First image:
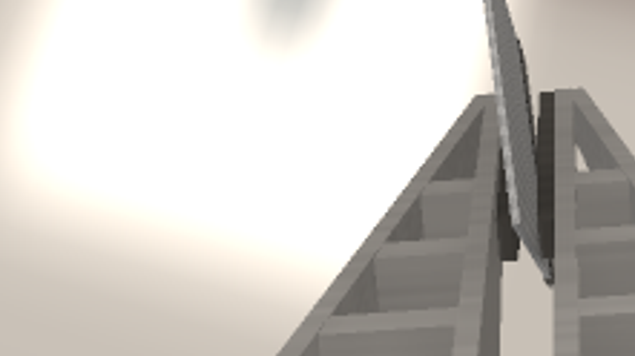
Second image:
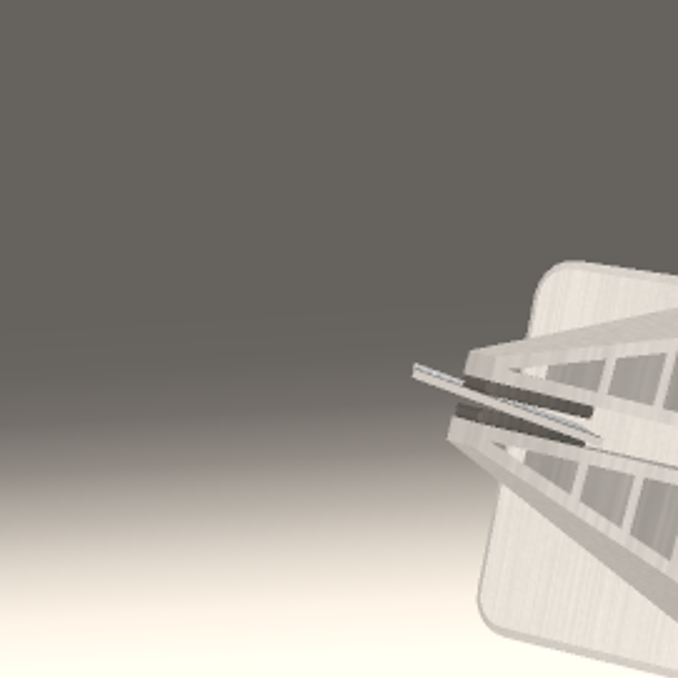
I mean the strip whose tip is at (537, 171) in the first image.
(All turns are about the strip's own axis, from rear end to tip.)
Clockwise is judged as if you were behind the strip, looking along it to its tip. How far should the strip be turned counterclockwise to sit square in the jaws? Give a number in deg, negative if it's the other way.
-6
